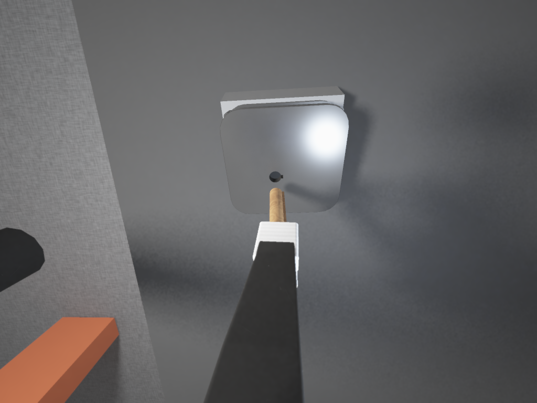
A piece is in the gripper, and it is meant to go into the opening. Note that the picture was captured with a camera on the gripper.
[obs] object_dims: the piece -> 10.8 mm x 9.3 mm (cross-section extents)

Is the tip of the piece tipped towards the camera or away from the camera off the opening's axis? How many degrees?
6.1 degrees towards
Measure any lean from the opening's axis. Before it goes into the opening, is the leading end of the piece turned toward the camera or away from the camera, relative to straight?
toward
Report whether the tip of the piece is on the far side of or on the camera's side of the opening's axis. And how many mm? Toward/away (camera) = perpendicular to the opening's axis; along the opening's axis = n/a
6.3 mm to the far side
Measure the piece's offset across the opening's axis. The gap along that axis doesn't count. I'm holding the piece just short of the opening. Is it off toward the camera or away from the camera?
It's off away from the camera.
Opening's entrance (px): (275, 176)
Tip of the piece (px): (276, 193)
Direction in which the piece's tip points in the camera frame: [0.01, -0.60, 0.80]
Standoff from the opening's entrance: 15.7 mm
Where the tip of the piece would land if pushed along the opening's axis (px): (275, 183)
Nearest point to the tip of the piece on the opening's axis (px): (275, 185)
